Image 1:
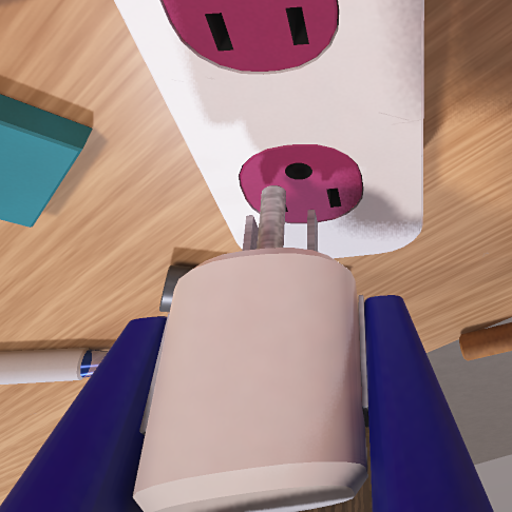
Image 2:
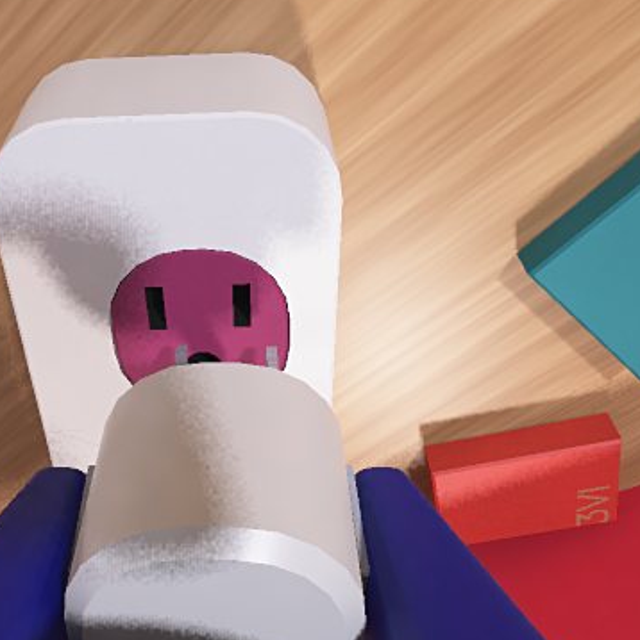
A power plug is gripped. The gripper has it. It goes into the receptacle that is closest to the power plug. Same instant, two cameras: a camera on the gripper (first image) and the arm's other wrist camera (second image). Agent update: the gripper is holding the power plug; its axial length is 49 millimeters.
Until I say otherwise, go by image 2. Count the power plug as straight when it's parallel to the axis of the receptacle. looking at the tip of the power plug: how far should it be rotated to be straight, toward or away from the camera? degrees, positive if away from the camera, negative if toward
-3°
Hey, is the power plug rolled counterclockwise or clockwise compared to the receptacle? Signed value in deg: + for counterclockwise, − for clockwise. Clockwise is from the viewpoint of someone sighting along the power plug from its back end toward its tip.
-2
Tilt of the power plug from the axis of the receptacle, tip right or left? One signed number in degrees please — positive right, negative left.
1
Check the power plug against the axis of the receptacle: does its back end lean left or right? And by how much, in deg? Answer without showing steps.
left, 1°
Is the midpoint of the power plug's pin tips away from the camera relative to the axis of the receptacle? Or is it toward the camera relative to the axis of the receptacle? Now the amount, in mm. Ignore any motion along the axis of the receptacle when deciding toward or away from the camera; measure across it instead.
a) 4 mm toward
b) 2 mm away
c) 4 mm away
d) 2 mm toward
c
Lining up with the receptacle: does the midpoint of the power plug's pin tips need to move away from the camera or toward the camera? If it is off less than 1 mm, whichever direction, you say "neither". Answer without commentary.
toward
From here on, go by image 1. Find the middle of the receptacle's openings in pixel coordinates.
(303, 187)
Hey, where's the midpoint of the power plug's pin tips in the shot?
(279, 206)
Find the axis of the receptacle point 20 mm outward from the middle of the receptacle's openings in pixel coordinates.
(298, 269)
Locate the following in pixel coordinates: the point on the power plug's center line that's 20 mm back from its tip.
(273, 301)
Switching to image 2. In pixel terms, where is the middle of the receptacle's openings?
(201, 336)
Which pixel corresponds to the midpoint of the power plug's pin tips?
(227, 391)
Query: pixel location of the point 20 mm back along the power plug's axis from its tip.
(223, 481)
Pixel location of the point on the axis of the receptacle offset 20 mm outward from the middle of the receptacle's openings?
(196, 421)
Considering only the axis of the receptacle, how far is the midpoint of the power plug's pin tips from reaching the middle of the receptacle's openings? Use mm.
8 mm
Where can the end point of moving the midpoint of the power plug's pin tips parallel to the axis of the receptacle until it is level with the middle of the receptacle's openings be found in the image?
(227, 360)
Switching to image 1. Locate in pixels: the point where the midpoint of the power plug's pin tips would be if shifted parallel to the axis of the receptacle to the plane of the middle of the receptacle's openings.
(282, 176)
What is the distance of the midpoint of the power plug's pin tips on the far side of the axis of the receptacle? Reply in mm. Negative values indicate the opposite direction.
-4
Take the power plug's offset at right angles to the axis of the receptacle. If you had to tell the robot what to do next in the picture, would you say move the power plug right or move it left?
I'd say move it right.
